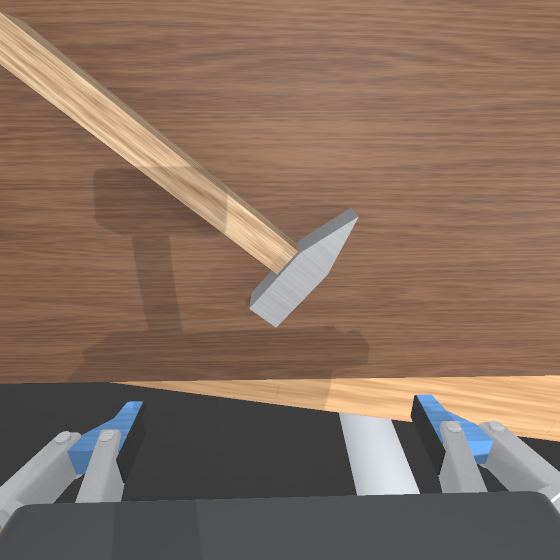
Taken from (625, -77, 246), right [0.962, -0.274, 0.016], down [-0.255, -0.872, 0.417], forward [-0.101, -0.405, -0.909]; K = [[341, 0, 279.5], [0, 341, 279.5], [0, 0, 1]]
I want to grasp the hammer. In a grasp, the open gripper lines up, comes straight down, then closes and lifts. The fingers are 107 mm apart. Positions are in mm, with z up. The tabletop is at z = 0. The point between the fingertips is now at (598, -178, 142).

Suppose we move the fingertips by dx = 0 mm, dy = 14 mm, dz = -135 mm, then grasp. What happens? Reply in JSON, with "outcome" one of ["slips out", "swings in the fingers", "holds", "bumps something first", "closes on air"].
{"outcome": "holds"}
